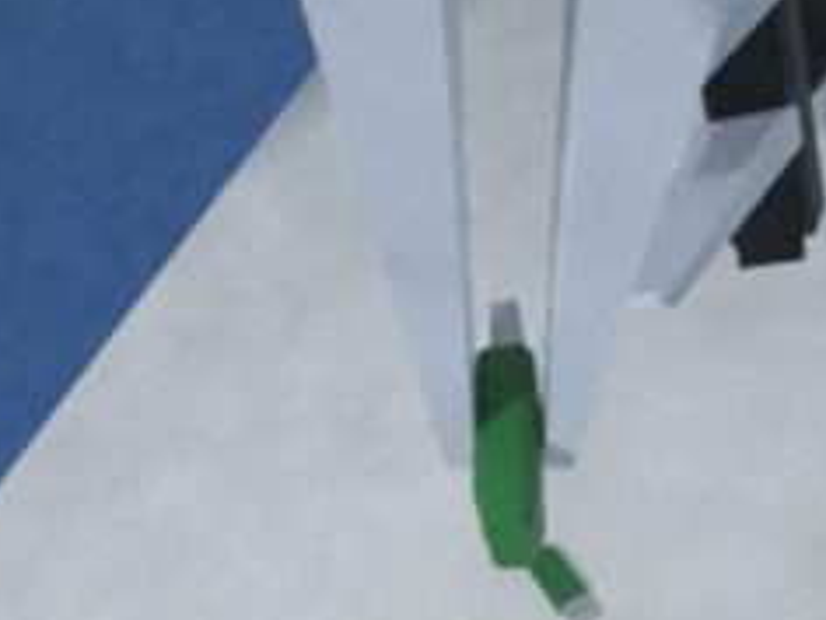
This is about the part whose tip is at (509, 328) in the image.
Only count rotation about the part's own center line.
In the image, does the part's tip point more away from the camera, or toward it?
Away

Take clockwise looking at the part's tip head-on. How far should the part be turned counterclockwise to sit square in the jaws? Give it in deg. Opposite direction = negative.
7

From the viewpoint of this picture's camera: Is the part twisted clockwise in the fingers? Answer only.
No
